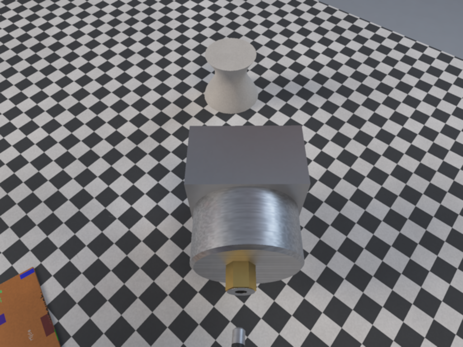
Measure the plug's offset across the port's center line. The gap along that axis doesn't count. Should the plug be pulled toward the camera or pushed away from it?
pushed

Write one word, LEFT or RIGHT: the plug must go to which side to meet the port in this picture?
RIGHT

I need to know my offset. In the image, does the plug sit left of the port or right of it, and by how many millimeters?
Left of it, 1 mm

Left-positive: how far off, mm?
1 mm

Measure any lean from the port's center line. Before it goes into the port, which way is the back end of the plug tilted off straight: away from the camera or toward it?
The back end is tilted 13.1° toward the camera.

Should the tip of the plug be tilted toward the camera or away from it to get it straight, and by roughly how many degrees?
Toward the camera, 13.1°

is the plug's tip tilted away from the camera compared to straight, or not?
yes
